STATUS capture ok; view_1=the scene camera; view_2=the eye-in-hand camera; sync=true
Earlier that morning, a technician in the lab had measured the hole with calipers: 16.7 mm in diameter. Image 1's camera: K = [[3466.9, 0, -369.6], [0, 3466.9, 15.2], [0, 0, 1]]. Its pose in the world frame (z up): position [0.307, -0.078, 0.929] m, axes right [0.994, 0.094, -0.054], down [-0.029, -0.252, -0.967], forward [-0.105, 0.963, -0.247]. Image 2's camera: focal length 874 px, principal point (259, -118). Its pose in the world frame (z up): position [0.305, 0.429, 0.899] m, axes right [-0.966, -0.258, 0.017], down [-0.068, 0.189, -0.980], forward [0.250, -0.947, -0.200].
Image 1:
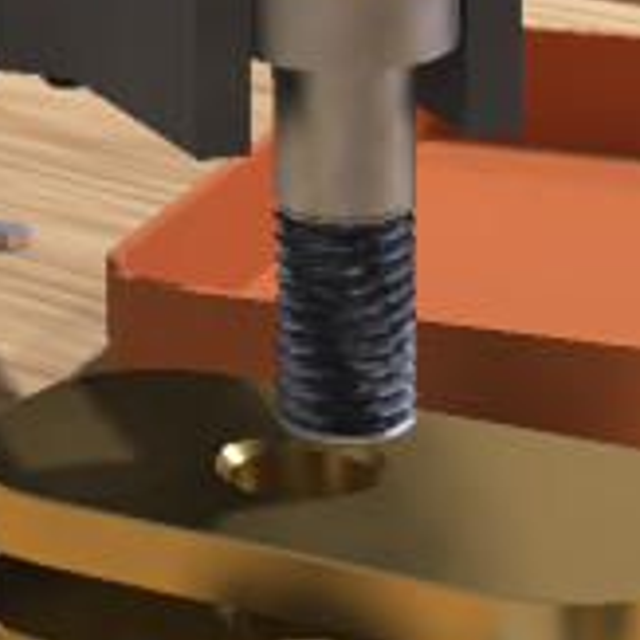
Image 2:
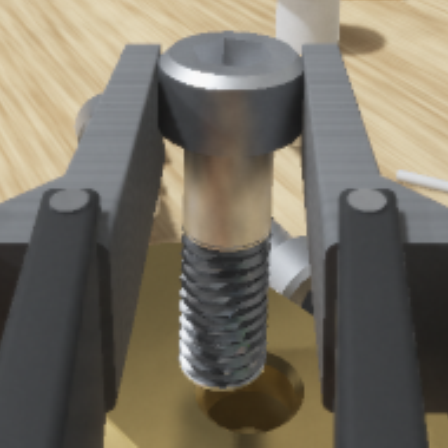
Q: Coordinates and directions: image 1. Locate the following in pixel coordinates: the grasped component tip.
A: (346, 419)
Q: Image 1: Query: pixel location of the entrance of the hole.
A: (302, 465)
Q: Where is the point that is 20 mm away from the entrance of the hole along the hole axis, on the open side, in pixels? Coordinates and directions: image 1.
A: (301, 298)
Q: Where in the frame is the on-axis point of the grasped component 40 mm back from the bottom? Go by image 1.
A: (343, 85)
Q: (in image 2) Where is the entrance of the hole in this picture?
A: (249, 389)
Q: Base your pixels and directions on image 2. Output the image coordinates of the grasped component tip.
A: (222, 361)
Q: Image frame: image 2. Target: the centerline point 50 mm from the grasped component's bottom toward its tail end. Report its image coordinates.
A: (231, 98)
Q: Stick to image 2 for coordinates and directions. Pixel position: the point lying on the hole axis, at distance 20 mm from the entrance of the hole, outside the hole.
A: (251, 291)
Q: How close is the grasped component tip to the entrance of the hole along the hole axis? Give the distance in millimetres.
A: 5.2 mm
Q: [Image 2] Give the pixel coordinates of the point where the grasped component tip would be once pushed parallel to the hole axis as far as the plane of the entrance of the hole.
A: (222, 386)
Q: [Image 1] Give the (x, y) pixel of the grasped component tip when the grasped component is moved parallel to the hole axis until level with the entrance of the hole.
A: (346, 462)
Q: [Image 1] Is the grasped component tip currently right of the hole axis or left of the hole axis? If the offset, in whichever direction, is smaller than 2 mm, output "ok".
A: right
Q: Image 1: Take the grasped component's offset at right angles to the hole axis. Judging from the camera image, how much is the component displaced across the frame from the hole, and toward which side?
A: 4.9 mm toward the right
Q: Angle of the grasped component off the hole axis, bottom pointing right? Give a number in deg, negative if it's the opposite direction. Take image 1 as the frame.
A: 0.3
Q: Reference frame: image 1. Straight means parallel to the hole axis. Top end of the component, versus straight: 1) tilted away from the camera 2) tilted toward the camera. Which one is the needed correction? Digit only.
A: 1
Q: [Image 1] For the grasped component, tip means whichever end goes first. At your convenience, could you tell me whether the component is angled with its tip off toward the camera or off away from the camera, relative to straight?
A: Away
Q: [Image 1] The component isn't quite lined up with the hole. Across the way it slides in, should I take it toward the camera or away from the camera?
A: toward
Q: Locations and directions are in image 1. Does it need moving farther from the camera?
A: No.
